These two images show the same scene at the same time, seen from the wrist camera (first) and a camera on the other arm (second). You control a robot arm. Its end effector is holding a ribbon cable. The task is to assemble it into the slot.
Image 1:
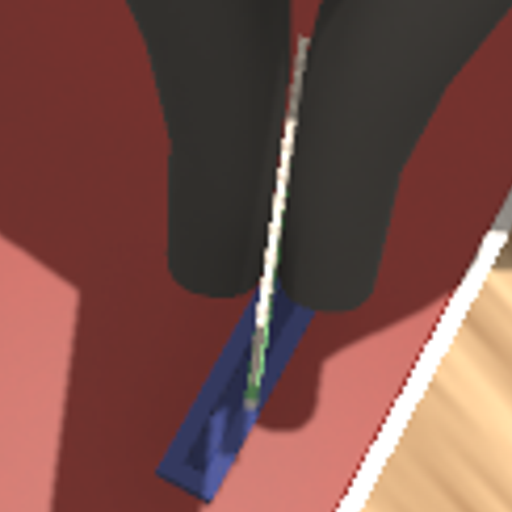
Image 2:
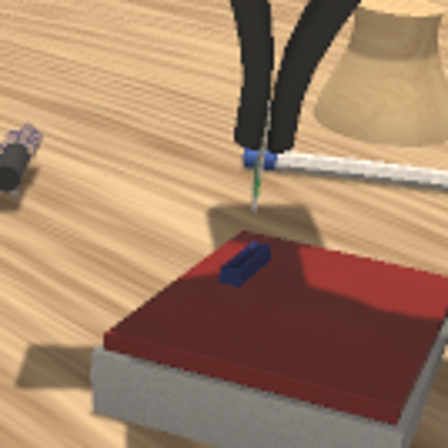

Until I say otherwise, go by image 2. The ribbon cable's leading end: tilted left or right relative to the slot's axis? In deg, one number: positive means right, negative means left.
-3
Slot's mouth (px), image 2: (247, 255)
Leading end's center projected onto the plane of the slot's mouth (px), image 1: (254, 332)
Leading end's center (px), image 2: (253, 198)
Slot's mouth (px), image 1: (249, 367)
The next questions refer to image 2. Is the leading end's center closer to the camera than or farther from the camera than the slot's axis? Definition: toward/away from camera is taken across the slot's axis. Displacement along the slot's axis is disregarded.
Closer
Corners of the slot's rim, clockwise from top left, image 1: (294, 263), (312, 273), (203, 471), (185, 461)
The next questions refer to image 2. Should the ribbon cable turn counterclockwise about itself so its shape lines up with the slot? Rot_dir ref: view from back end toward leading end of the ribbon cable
No
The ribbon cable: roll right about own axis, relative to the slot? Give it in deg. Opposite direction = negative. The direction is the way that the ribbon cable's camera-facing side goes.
20
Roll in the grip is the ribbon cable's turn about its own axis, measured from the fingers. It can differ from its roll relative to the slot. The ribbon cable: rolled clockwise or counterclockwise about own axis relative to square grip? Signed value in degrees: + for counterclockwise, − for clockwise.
-1
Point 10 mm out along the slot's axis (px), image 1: (255, 348)
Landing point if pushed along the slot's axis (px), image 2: (247, 259)
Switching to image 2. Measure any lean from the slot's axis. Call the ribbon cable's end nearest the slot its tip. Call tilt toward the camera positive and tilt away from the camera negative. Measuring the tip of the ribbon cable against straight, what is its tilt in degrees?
-3°
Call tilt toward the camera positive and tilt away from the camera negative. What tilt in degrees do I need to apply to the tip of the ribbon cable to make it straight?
+3°
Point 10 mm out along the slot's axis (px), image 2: (250, 224)
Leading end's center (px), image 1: (268, 290)
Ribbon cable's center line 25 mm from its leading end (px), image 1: (280, 199)
